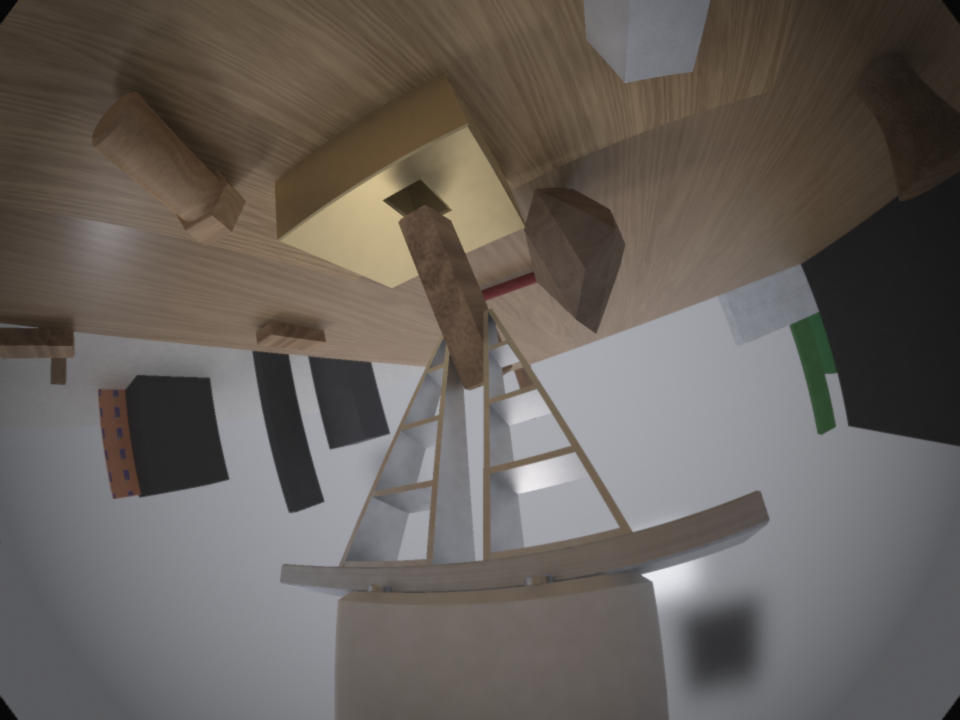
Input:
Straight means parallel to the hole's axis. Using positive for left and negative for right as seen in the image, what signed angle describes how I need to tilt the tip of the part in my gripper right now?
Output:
-5.1°
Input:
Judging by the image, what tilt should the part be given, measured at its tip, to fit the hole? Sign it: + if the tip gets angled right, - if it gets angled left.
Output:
5.1°
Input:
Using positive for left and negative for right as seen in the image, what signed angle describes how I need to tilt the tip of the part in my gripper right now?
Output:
-5.1°
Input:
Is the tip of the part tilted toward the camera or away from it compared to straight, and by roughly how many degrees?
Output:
Toward the camera, 9.1°
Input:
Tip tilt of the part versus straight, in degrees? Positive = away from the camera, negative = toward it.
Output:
-9.1°
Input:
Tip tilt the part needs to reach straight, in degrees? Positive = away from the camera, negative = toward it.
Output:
+9.1°
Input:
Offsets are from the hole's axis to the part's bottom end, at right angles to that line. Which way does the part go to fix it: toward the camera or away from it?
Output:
Away from the camera, 3.1 mm.
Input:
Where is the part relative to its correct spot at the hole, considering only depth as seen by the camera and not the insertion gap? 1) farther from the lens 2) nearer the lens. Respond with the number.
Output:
2
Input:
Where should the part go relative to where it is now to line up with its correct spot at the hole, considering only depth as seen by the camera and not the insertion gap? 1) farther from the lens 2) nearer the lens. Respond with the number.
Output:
1
